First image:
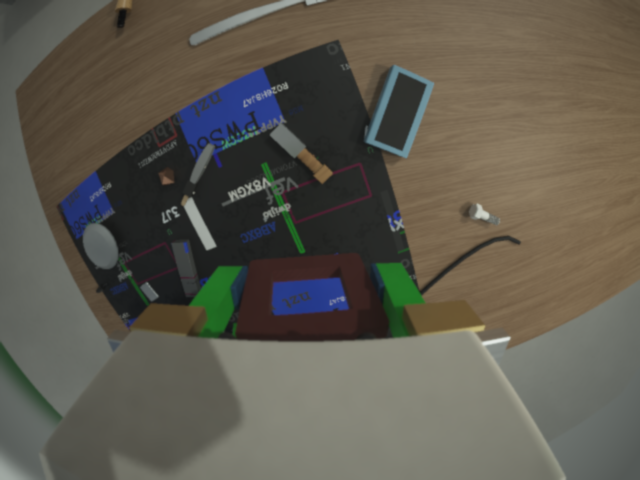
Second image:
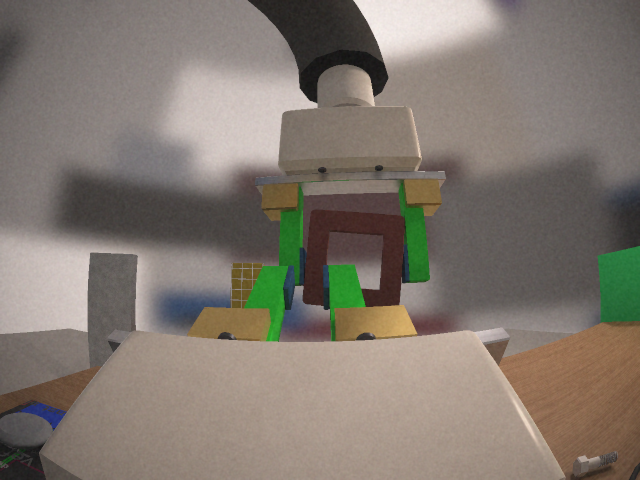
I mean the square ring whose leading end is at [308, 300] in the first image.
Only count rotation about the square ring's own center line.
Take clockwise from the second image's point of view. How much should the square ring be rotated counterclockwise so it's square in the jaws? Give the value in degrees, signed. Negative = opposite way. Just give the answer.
6.0

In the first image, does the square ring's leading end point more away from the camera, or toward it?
away
